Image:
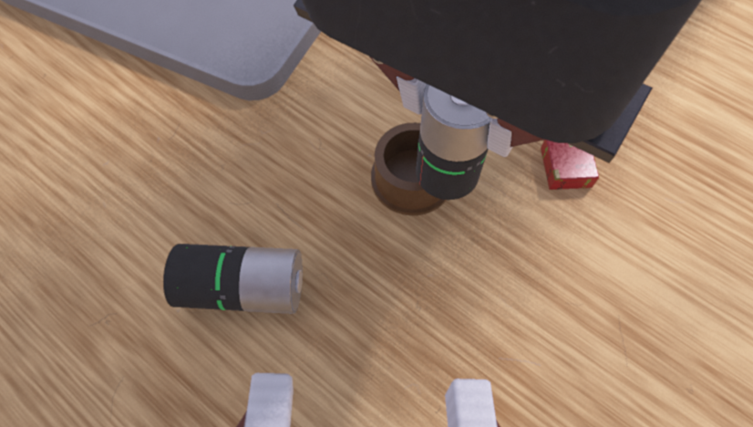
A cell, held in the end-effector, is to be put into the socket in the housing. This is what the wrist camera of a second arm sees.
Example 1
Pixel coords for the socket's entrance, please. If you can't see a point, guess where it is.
[414, 155]
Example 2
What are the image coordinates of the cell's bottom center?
[447, 172]
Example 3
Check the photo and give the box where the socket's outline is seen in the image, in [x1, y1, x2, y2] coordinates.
[383, 129, 445, 182]
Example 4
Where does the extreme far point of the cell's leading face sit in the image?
[450, 146]
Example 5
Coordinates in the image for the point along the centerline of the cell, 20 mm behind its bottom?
[453, 145]
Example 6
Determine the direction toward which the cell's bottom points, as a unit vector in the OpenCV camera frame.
[0.03, 0.44, 0.90]
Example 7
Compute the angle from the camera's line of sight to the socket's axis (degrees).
32.0
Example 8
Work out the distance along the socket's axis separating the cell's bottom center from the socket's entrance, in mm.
6.9
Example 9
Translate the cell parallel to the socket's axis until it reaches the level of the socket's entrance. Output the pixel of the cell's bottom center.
[445, 180]
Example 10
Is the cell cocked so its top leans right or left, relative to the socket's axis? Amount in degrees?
0.0 deg
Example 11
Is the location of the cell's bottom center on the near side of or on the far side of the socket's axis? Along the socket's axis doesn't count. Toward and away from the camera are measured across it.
near side
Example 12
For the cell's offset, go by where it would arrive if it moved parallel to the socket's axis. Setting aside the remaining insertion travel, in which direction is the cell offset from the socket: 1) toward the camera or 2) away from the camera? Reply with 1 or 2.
1
